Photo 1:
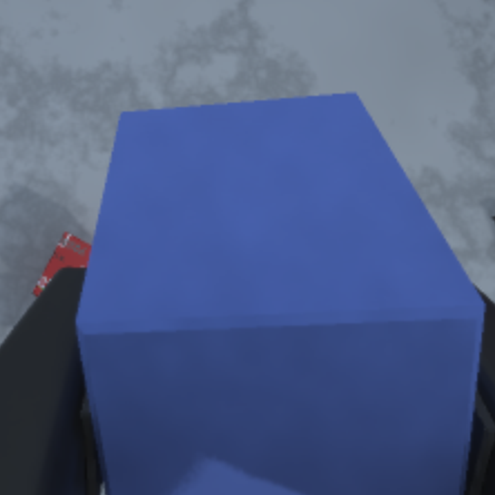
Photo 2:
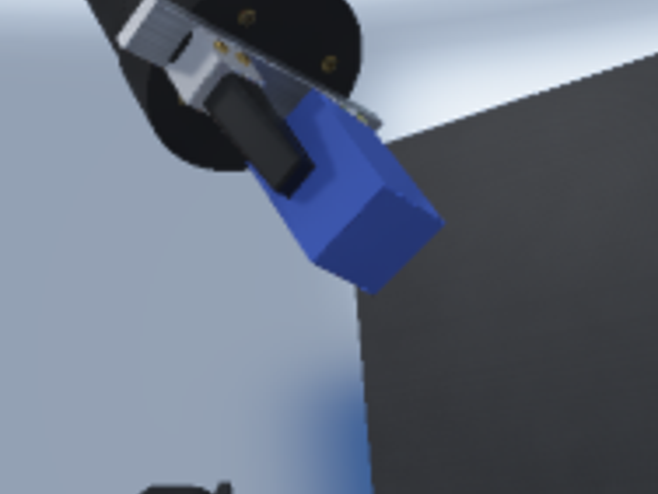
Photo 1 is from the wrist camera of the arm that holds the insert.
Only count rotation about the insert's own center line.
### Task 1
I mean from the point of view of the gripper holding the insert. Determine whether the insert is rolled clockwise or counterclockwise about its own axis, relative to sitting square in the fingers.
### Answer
counterclockwise

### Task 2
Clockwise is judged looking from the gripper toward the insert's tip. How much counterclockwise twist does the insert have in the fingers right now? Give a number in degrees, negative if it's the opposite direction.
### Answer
5
